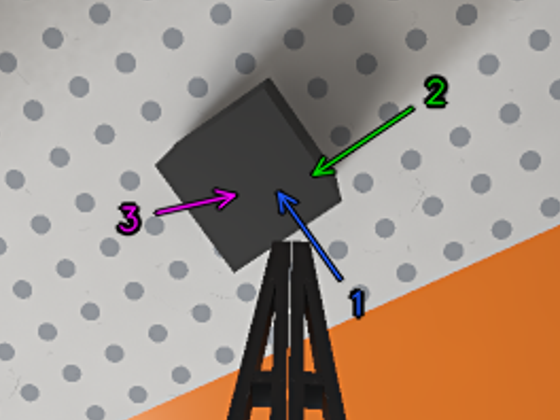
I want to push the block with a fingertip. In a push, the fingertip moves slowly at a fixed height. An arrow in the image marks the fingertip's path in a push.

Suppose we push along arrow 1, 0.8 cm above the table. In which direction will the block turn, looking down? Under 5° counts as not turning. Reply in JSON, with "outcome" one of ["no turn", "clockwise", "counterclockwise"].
{"outcome": "no turn"}
